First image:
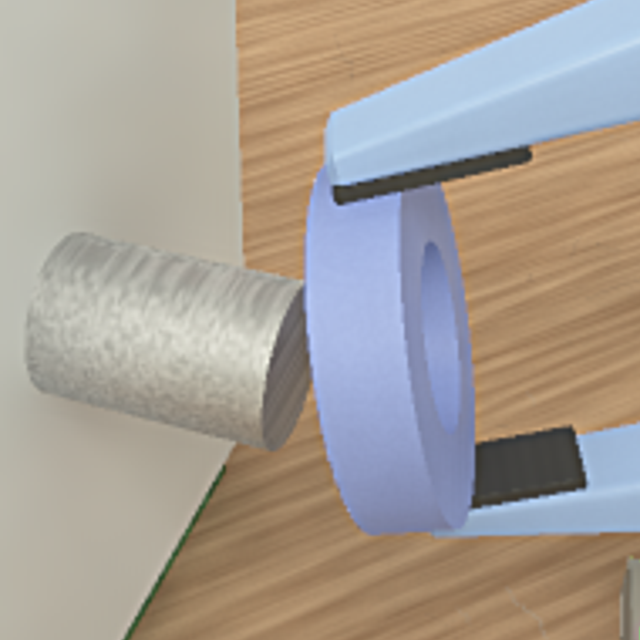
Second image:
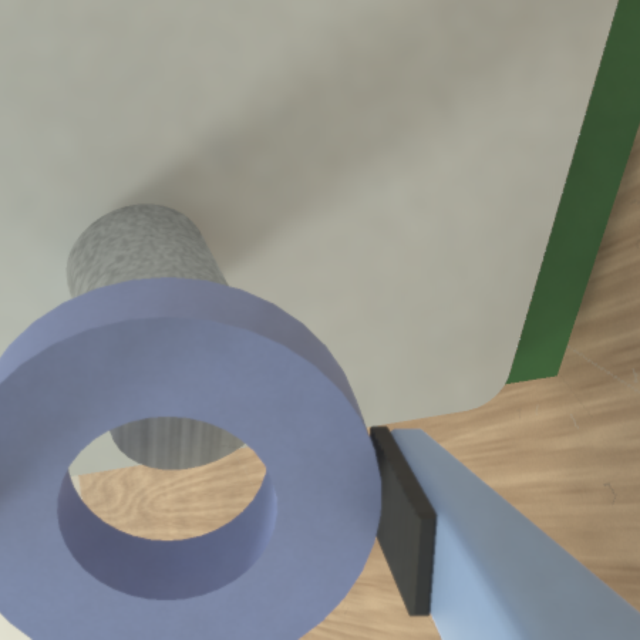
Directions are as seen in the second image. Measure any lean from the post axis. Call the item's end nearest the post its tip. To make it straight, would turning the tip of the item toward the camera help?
Yes
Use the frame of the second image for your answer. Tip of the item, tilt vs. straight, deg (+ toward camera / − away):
-16°
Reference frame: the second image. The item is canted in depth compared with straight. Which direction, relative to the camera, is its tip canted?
Away from the camera
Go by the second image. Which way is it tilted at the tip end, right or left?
right
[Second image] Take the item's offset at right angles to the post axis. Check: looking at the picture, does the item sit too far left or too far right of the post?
Too far left
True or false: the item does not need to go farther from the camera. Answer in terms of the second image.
False
